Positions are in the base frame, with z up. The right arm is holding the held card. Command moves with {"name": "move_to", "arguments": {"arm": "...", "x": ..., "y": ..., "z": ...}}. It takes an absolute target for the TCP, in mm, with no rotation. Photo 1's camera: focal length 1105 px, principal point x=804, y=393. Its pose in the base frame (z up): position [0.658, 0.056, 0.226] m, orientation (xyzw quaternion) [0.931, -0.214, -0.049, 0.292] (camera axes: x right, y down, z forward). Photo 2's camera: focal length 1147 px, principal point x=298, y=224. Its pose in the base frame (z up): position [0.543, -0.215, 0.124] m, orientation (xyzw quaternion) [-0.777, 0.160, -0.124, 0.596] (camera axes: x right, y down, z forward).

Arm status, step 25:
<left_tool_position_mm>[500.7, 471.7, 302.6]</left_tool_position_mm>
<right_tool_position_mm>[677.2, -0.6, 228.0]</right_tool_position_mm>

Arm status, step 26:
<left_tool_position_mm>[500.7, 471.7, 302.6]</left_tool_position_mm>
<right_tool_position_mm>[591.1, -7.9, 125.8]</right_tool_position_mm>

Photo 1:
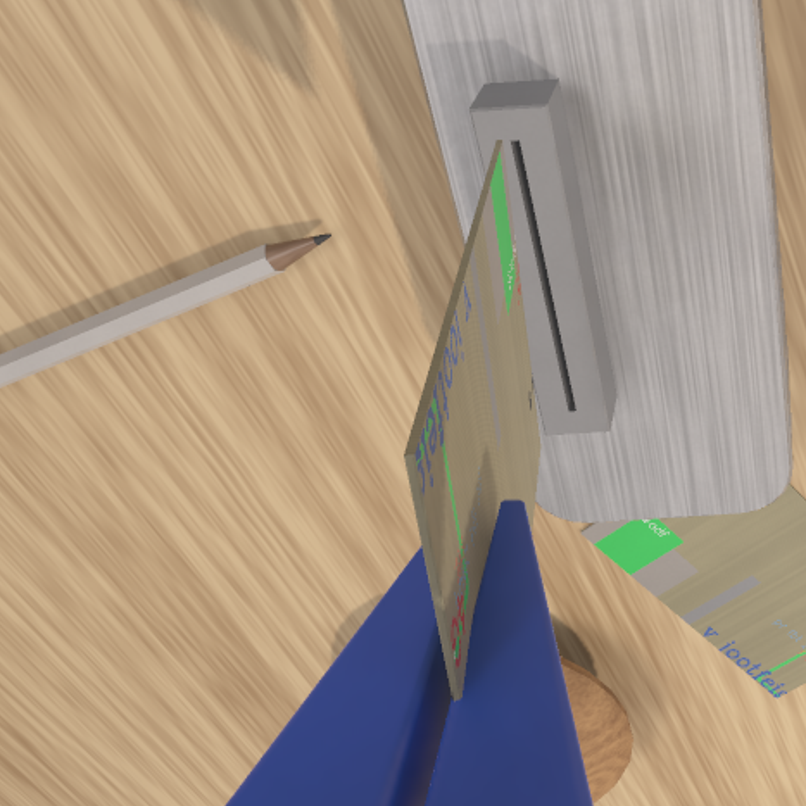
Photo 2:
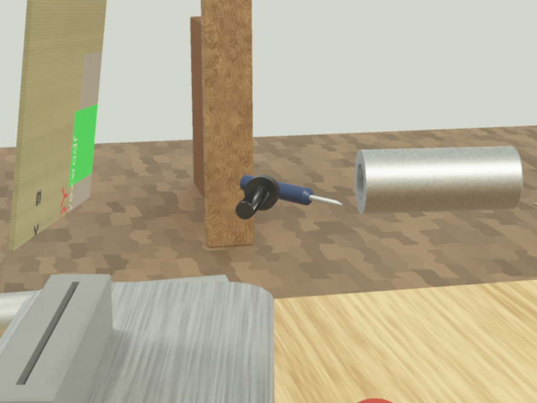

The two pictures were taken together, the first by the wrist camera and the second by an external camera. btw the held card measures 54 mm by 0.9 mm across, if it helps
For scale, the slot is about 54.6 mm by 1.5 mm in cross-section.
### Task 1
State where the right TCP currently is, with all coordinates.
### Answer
[591.1, -7.9, 125.8]
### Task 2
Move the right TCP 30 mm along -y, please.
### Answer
{"name": "move_to", "arguments": {"arm": "right", "x": 591.1, "y": -37.9, "z": 125.8}}
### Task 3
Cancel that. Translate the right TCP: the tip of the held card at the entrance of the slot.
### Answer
{"name": "move_to", "arguments": {"arm": "right", "x": 588.3, "y": -14.3, "z": 107.4}}
